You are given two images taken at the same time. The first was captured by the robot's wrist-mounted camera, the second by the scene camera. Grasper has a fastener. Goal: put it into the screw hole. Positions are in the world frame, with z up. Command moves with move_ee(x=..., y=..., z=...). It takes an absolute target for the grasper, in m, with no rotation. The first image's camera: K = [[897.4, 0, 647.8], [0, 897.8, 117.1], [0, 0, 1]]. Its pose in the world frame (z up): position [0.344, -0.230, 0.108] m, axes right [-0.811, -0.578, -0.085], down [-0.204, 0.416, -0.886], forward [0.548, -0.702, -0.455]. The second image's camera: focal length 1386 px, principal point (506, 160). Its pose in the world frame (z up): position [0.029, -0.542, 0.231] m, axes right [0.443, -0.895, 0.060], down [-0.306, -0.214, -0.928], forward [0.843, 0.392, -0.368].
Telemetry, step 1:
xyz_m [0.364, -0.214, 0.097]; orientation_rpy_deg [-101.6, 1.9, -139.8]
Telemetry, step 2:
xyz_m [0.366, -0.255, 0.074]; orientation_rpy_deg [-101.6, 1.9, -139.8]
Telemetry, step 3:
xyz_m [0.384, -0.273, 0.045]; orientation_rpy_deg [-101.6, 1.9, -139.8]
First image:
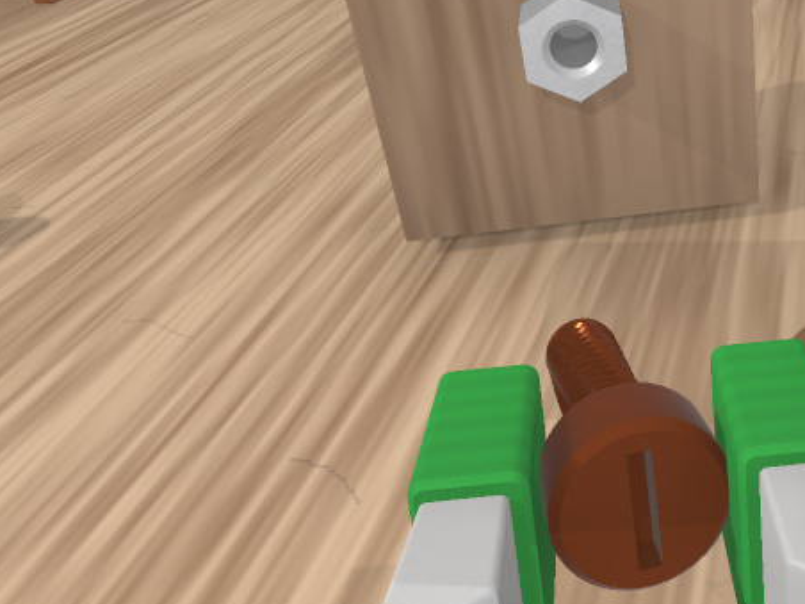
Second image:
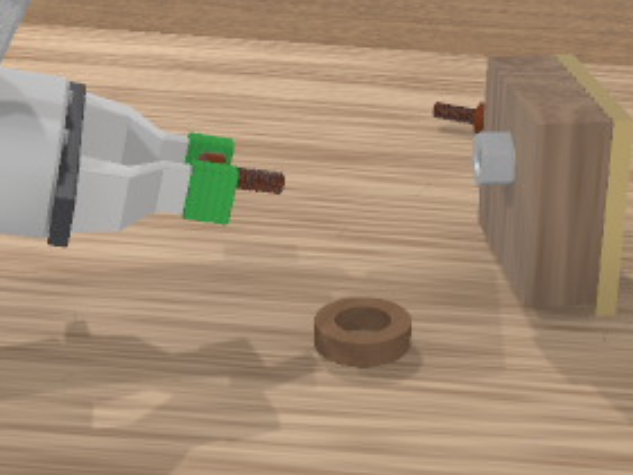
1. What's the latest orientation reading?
[-101.6, 1.9, -139.8]
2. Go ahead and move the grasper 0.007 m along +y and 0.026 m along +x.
move_ee(x=0.410, y=-0.266, z=0.045)
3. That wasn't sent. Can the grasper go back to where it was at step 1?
move_ee(x=0.364, y=-0.214, z=0.097)
